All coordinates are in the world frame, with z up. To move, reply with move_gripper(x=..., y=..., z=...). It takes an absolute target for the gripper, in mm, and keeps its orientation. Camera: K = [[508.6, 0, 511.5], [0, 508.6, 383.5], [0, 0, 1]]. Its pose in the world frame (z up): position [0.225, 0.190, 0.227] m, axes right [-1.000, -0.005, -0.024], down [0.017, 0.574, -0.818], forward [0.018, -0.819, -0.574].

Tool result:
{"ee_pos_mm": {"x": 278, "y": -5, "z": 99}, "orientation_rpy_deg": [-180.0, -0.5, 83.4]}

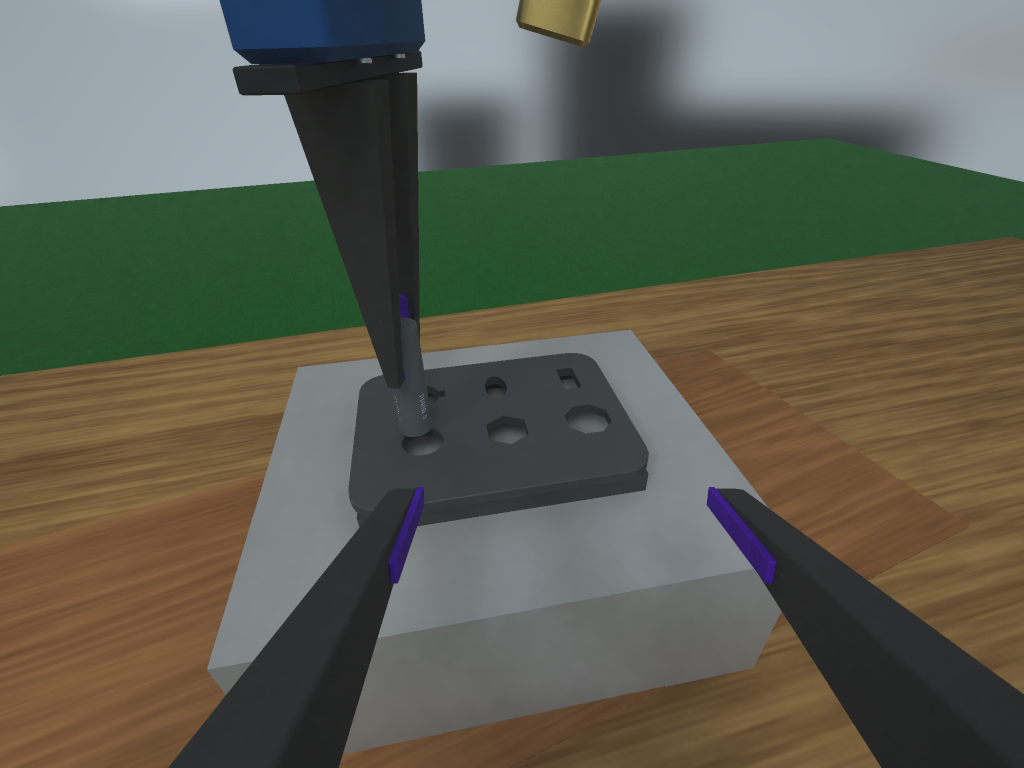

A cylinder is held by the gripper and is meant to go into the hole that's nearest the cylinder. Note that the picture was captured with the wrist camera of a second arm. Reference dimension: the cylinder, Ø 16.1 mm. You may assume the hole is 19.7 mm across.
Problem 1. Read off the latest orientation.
[-180.0, -0.5, 83.4]
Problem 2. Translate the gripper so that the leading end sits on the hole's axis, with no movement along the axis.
move_gripper(x=274, y=3, z=99)
